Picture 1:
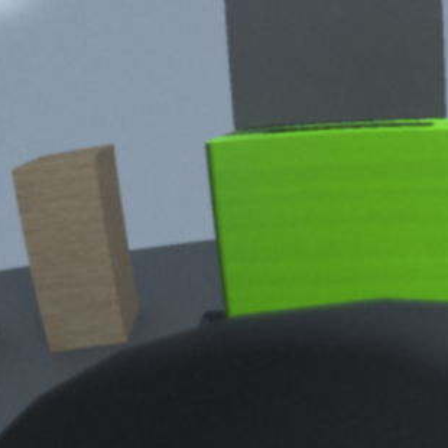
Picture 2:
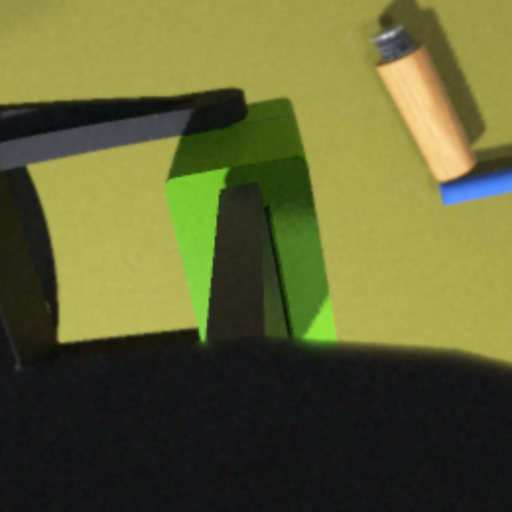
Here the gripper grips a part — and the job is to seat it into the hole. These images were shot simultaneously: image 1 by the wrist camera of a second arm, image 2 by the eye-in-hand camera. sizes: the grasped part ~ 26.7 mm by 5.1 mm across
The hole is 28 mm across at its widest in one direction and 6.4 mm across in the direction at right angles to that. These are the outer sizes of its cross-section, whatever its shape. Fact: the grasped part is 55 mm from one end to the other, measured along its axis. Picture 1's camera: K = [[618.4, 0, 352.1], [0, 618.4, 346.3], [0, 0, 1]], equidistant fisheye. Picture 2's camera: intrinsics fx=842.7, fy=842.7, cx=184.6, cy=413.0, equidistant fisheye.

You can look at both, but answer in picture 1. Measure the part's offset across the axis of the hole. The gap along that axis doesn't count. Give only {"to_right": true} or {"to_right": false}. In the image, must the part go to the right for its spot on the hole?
{"to_right": true}
